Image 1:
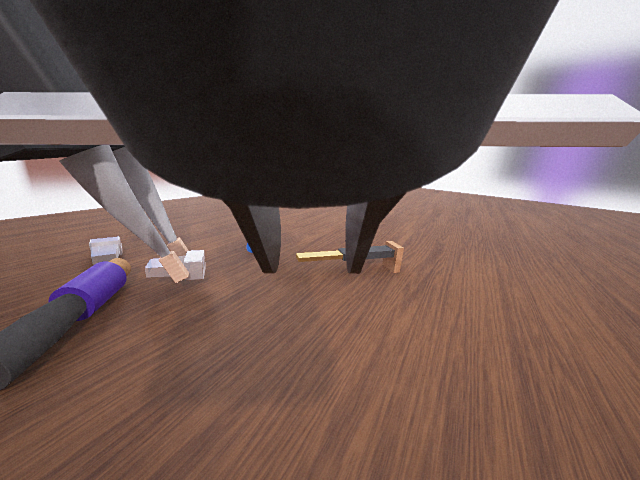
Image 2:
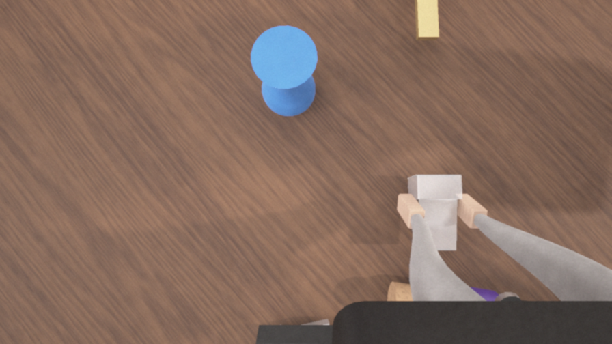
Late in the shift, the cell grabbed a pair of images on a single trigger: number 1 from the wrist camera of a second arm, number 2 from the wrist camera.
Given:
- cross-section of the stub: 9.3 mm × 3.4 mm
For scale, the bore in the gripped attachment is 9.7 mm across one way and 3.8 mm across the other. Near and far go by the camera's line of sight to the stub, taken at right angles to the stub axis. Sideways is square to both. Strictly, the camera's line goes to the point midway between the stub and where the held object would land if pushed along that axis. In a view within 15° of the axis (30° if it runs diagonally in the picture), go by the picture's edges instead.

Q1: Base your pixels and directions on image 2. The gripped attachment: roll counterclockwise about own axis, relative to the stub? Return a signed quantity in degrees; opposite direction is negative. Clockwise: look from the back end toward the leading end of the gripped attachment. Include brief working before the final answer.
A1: Across its leading end, its midline runs from (411,176) to (455,176)
Matched to the stub, that would run from (411,176) to (455,176)
So it's rolled about 0°
Answer: 0
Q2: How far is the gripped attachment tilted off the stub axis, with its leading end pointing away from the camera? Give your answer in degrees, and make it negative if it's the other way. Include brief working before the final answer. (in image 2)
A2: If it were straight, the gripped attachment would be seen about 85° from end-on
It's seen about 85° from end-on
Its back end leans 85 - 85 = 0°
Answer: 0
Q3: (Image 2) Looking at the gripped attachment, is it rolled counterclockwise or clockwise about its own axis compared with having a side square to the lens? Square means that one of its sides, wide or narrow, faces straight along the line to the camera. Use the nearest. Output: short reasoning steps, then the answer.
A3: Across its leading end, its midline runs from (411,176) to (455,176)
Square to the camera, that would run from (410,176) to (457,175)
So it's rolled about 21° clockwise
Answer: Clockwise
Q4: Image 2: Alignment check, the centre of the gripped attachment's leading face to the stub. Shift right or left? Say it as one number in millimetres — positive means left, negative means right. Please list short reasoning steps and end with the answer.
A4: Leading end at (433,176), stub at (427,38)
Gap along the axis ≈ 64.5 mm
Pushed straight on, it lands at (427,38)
Its miss has a component of 0.1 px right
Scale that way ≈ 2.32 px/mm
Offset = 0.1 / 2.32 = 0.0 mm
Answer: 0.0
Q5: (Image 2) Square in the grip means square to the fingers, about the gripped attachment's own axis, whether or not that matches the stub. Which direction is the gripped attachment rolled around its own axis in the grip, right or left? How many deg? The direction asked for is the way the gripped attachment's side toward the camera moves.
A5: 0°
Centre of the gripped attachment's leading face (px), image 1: (204,264)
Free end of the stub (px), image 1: (297,257)
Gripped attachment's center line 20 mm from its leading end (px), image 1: (170,266)
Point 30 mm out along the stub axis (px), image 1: (256,260)
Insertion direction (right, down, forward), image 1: [0.94, -0.05, 0.33]
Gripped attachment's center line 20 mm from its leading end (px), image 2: (435,221)
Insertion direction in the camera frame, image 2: [0.00, -0.99, 0.11]
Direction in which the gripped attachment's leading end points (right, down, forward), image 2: [0.00, -0.99, 0.11]
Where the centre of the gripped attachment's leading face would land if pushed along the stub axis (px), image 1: (297,257)
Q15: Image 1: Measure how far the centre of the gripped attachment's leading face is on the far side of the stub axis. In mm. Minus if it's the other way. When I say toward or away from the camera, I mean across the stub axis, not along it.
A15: 0.0
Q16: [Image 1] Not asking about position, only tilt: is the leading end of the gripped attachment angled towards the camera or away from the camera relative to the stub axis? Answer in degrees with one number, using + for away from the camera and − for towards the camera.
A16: 0
